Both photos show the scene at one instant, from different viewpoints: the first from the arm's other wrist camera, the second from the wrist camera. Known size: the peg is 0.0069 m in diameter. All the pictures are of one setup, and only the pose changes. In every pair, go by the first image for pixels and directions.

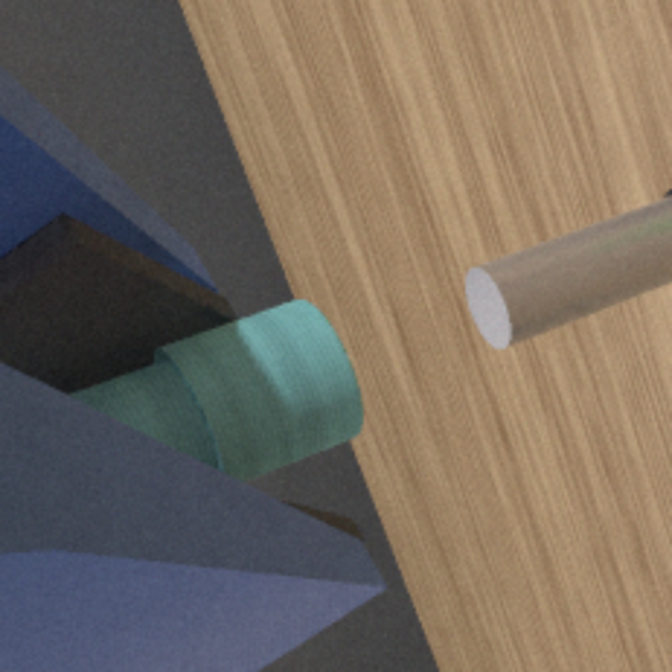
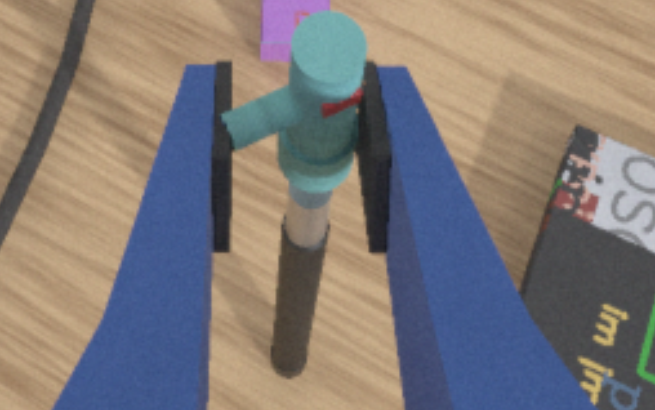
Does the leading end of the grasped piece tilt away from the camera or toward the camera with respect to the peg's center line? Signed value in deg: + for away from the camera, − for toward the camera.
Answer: 0

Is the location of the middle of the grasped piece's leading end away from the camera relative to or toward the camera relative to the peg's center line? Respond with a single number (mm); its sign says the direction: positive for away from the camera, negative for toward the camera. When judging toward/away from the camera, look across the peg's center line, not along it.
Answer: 0.0

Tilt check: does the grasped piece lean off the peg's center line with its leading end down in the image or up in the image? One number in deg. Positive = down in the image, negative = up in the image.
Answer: 0

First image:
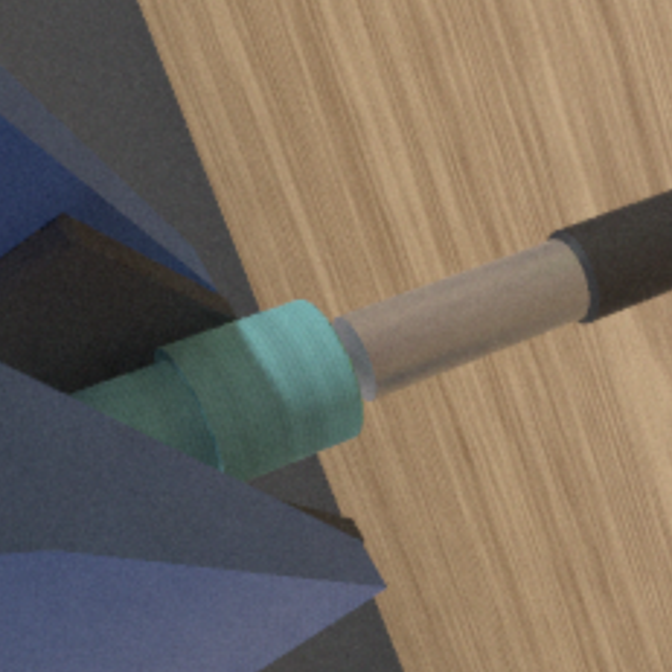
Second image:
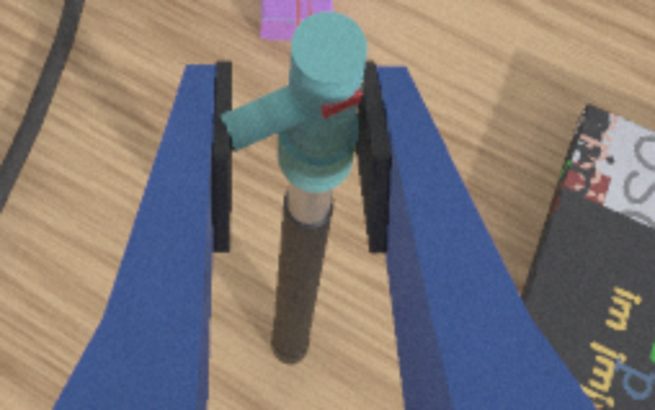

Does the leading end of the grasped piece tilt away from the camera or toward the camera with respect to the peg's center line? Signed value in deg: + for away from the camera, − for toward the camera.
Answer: 0

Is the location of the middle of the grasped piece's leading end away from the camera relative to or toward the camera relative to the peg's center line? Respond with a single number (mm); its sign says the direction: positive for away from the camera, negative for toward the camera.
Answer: 0.0

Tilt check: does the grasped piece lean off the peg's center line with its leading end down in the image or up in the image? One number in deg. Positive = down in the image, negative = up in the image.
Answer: 0

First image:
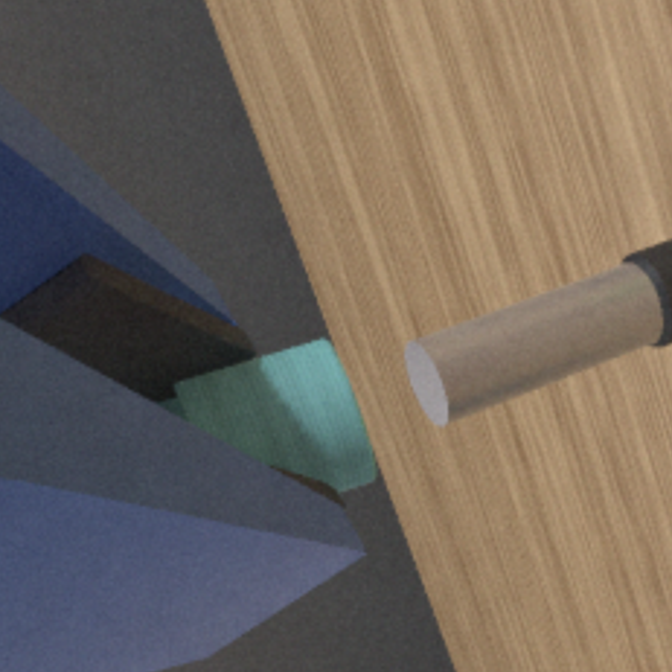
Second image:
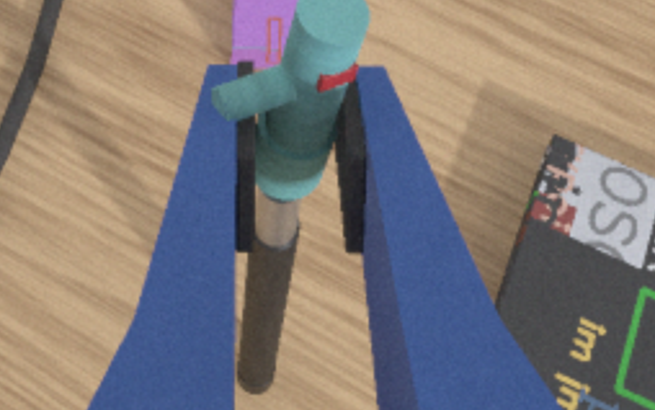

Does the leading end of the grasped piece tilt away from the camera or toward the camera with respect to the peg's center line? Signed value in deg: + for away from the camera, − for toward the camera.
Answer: -10

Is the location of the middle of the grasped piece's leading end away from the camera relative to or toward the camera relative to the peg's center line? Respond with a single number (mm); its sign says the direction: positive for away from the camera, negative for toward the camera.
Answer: 0.1

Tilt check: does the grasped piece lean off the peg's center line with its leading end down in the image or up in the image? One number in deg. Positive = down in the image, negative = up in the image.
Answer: 3

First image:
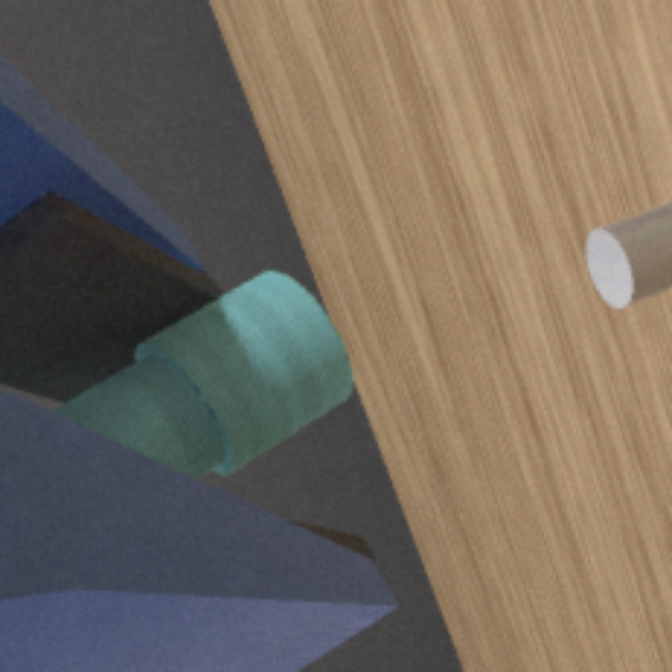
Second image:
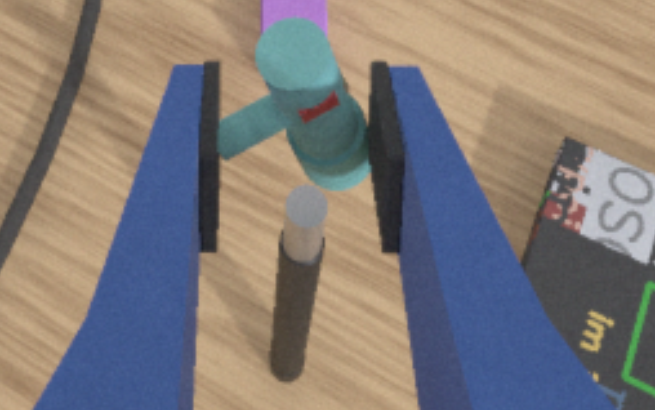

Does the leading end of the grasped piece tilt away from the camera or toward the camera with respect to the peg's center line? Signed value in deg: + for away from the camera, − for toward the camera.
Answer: 6

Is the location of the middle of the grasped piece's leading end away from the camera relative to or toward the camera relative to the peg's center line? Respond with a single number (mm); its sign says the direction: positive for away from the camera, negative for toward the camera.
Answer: 0.9

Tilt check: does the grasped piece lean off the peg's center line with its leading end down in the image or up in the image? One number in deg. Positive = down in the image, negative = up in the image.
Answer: -10

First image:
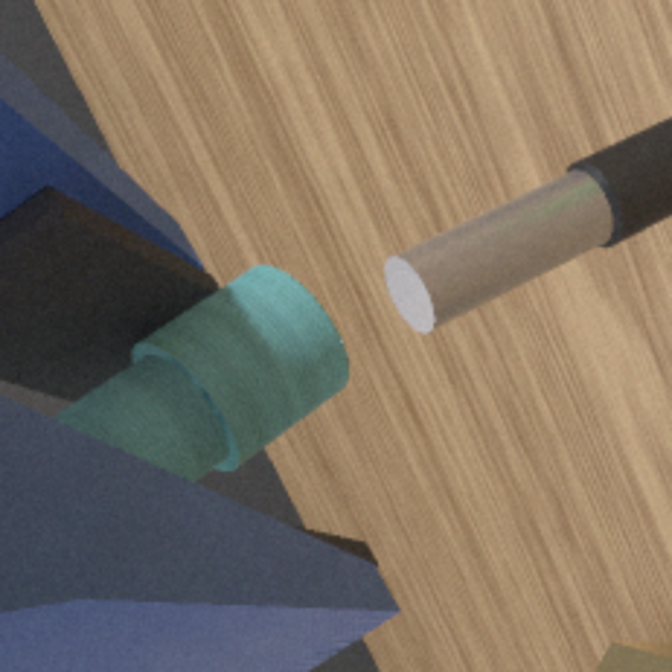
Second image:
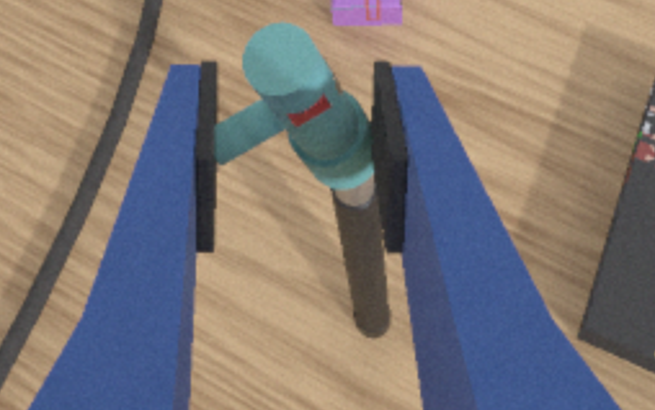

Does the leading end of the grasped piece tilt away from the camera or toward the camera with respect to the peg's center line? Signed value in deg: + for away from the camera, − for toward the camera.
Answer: 5

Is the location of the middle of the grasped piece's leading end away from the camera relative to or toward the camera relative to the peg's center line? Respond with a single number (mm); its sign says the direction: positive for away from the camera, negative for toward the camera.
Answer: -4.4

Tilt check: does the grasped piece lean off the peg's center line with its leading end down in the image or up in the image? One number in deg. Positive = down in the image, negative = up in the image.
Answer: -8
